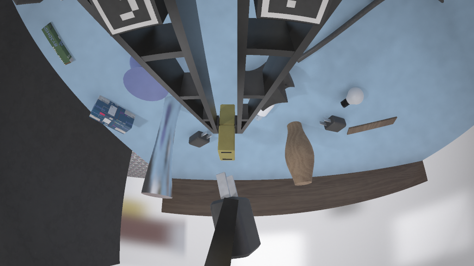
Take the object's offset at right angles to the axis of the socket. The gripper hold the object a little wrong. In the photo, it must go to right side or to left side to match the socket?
Right side

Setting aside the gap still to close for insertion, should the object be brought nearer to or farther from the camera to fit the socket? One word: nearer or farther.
nearer

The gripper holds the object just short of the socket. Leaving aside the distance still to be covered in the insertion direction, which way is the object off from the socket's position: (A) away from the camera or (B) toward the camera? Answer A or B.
A

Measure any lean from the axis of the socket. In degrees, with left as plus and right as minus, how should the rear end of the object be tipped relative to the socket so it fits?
+13.0°
